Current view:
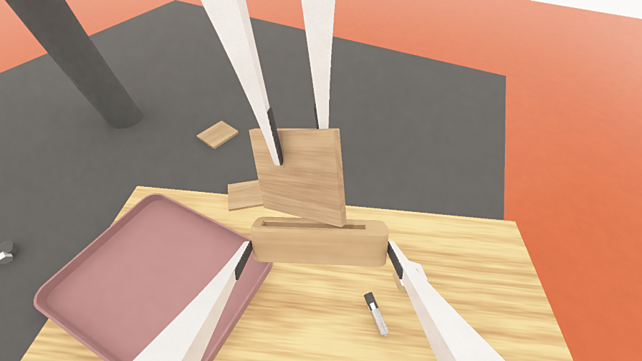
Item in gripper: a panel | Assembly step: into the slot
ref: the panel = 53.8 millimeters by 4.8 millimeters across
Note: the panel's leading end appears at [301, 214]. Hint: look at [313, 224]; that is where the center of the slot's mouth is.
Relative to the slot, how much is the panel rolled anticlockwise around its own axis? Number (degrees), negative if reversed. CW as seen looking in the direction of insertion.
-32

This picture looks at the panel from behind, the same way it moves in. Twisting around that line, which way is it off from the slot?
Clockwise.

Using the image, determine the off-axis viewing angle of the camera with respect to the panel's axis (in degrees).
64 degrees

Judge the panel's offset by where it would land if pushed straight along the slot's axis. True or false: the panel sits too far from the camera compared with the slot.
True

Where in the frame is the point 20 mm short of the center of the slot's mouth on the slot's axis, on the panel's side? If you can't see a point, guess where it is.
[312, 189]

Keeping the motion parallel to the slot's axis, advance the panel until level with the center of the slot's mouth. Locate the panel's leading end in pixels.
[301, 221]

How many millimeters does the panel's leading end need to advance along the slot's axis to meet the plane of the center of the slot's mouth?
4.2 mm

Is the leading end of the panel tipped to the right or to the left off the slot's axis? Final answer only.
Right

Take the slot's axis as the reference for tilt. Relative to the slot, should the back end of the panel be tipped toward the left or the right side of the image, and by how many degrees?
Toward the right side, 6 degrees

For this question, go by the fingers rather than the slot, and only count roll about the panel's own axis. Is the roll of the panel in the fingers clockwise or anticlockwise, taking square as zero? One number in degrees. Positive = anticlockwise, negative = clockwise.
-32

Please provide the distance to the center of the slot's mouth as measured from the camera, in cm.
14.5 cm

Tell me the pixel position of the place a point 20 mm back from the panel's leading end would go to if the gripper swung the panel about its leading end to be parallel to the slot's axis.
[300, 179]

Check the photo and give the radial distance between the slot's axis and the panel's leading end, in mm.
7.2 mm
